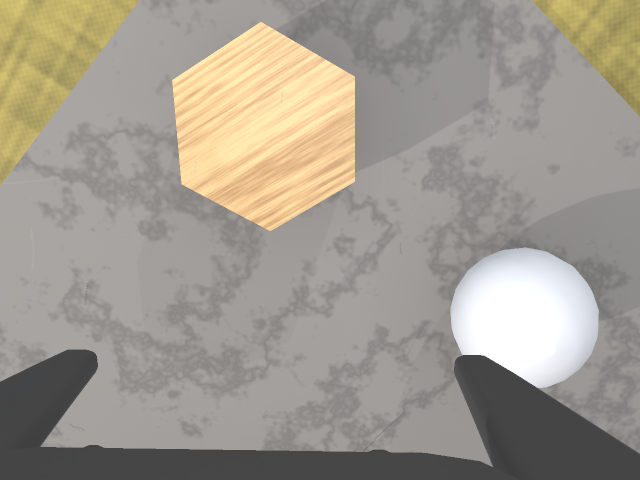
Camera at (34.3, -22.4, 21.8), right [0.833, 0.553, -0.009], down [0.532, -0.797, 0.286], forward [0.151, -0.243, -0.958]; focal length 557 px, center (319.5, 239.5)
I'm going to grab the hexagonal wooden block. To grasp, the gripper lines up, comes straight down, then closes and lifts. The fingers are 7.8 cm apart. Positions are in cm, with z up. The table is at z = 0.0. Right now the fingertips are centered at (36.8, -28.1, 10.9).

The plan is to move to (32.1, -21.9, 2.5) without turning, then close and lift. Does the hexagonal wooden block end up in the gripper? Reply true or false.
false

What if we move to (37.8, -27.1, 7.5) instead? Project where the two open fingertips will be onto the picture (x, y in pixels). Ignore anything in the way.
(196, 291) and (478, 295)

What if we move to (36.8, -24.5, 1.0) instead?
(244, 159) and (453, 161)

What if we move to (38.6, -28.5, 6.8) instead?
(197, 333) and (461, 336)

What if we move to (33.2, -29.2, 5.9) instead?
(40, 245) and (299, 248)

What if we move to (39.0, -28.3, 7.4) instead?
(210, 342) and (483, 346)
